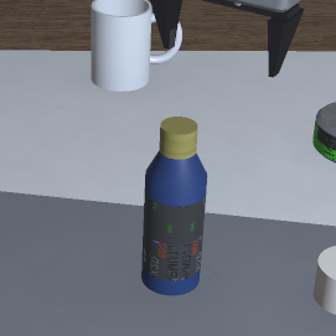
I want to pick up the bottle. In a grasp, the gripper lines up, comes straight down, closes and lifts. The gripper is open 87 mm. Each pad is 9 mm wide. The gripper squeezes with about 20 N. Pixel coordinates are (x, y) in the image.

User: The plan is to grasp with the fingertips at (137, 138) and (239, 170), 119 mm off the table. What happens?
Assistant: It's held firmly, and lifts cleanly.
